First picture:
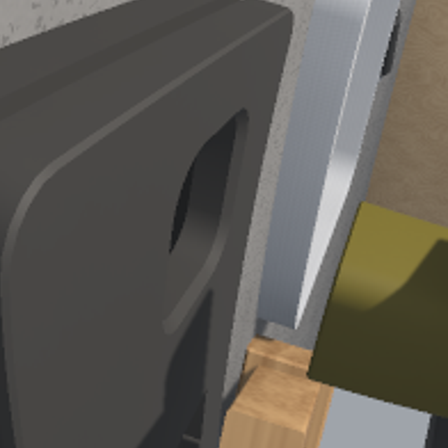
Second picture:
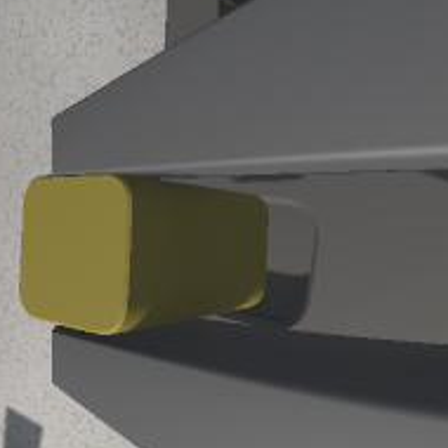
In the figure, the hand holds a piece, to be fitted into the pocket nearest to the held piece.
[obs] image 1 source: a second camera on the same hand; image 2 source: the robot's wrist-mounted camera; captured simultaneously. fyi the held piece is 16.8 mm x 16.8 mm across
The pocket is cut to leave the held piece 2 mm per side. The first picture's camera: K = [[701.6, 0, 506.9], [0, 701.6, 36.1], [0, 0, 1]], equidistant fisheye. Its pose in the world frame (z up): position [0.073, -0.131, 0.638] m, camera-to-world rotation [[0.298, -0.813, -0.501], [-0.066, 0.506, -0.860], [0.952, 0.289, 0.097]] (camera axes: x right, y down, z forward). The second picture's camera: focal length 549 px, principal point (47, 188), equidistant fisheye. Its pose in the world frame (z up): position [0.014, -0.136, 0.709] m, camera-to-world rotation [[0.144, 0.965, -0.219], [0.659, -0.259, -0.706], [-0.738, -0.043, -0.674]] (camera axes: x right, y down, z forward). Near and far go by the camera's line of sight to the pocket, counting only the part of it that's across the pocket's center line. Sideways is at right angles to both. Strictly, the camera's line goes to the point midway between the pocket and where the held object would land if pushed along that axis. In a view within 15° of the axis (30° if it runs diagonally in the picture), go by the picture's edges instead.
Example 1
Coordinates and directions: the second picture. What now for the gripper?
Swing the piece's tail end 2° down in the image, pivoting on its tip. Twist it 6° clockwise, as seen from its tail end. Shift the piece 3 mm down in the image and 2 mm farther from the camera. Then guide it straight in.
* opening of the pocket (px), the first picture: (207, 219)
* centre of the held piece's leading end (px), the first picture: (332, 288)
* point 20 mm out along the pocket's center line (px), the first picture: (378, 274)
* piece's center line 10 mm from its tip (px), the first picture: (419, 314)
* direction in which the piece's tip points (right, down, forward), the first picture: [-0.94, -0.32, -0.11]
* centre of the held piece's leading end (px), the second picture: (219, 248)
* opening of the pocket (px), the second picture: (255, 260)
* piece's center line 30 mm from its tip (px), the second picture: (83, 250)
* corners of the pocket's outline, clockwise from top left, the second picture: (212, 196), (315, 208), (299, 329), (199, 305)
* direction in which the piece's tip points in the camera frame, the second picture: [0.74, 0.08, 0.67]
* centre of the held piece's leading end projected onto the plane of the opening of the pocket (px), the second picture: (261, 244)
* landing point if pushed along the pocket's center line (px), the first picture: (200, 244)
